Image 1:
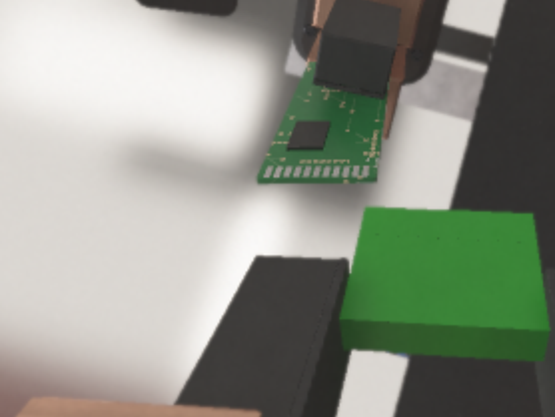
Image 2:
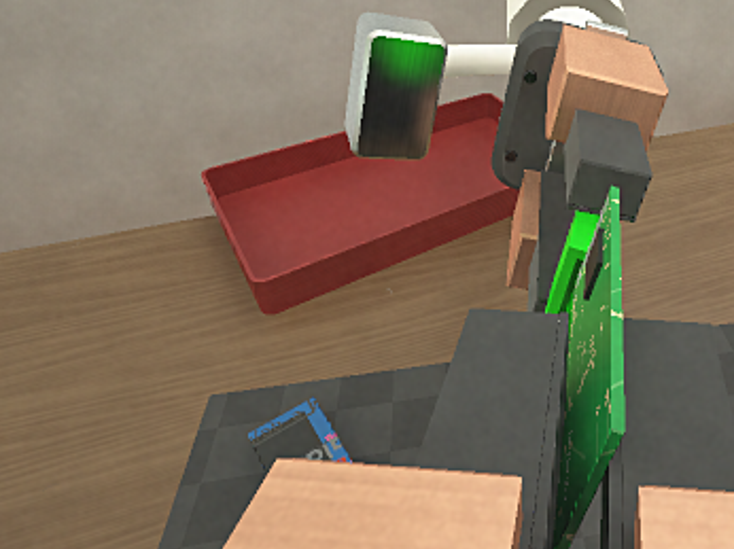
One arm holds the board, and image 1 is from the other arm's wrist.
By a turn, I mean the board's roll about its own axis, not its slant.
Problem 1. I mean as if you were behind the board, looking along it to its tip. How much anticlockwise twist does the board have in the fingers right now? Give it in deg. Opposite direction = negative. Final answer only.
-15
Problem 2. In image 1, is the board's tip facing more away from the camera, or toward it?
toward
